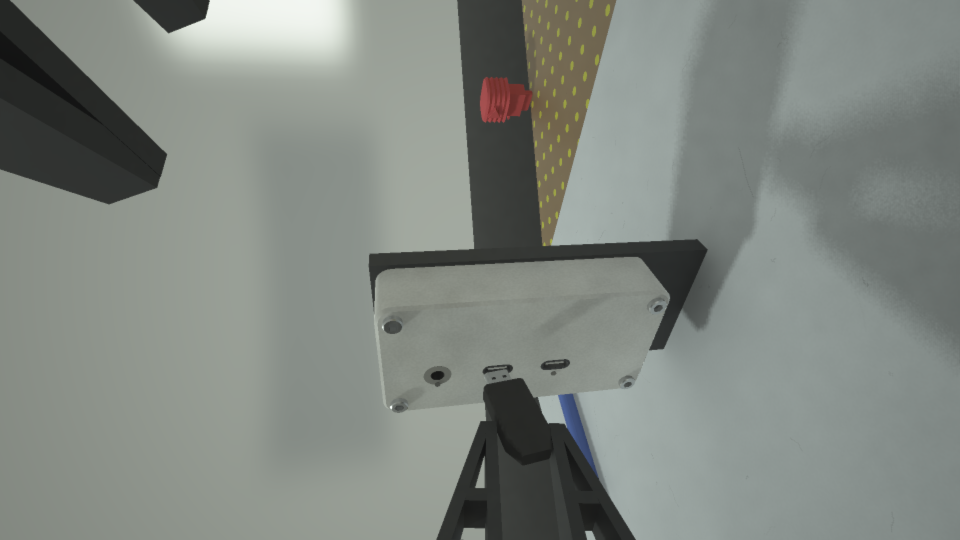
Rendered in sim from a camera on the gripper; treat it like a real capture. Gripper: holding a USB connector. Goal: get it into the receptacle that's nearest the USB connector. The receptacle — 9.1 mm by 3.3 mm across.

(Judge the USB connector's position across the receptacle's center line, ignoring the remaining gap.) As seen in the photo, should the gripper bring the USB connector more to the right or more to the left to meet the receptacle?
It should bring it more to the right.

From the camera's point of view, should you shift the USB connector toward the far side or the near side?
The far side

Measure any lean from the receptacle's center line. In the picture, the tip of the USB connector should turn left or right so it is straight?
right

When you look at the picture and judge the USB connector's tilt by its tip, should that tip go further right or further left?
The tip should go further right.

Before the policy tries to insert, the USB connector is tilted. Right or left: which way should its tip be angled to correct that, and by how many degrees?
Right, 9.0 degrees

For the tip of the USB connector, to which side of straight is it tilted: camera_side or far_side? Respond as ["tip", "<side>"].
["tip", "far_side"]

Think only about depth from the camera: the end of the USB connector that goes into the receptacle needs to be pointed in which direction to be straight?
Toward the camera

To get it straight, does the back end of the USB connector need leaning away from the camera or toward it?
Away from the camera
